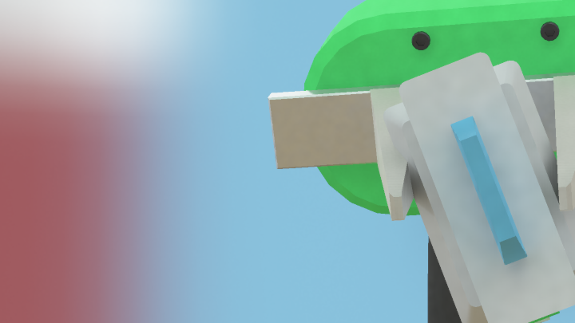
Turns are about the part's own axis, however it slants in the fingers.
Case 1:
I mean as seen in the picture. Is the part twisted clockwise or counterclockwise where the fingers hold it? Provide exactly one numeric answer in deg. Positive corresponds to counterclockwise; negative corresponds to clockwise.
18
